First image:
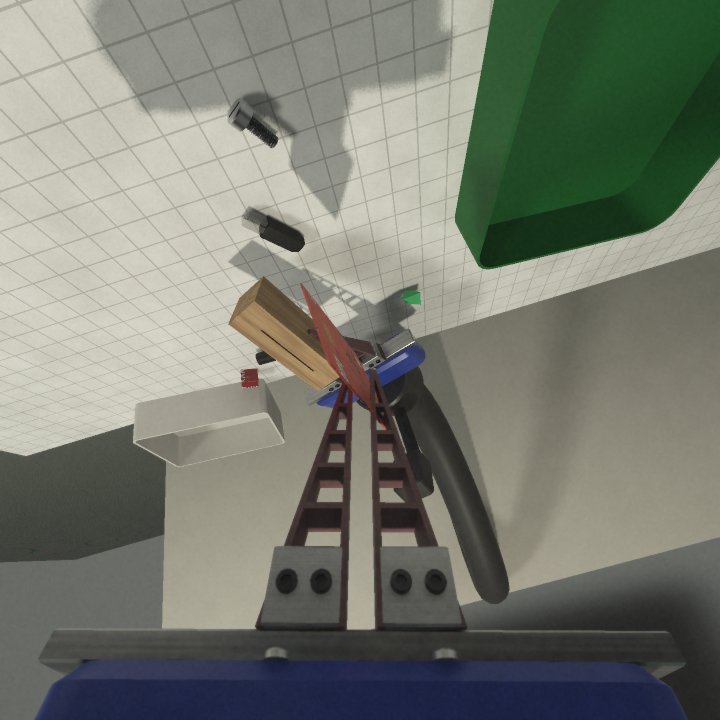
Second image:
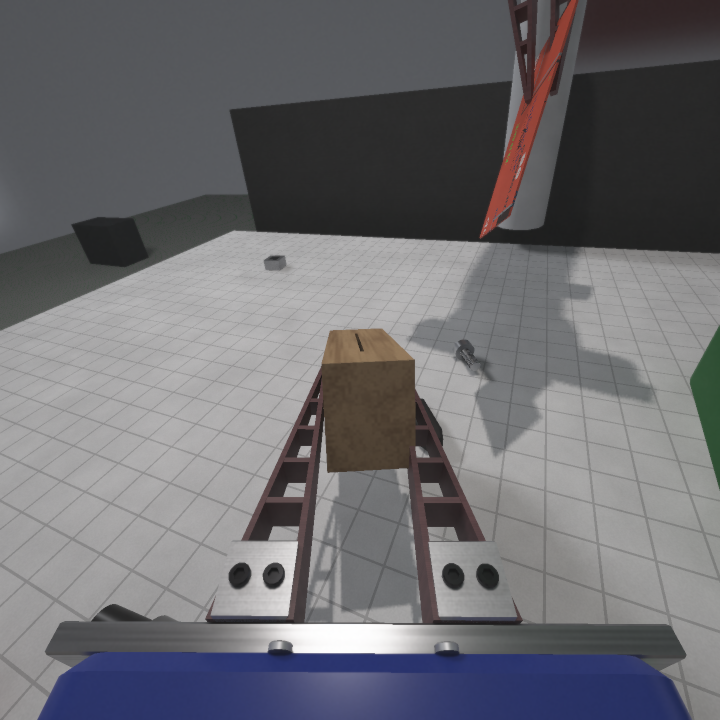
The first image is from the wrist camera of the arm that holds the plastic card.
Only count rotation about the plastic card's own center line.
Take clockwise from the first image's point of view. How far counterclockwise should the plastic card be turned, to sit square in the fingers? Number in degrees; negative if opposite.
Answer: -32.4
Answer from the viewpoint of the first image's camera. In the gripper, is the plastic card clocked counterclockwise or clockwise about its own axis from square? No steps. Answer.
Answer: counterclockwise
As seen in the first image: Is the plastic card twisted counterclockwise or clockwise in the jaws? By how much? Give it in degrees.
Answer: counterclockwise, 32.4°
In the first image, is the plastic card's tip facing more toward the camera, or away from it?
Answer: away
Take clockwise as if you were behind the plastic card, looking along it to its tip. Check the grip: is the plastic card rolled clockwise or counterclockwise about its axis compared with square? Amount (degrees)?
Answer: counterclockwise, 32.4°
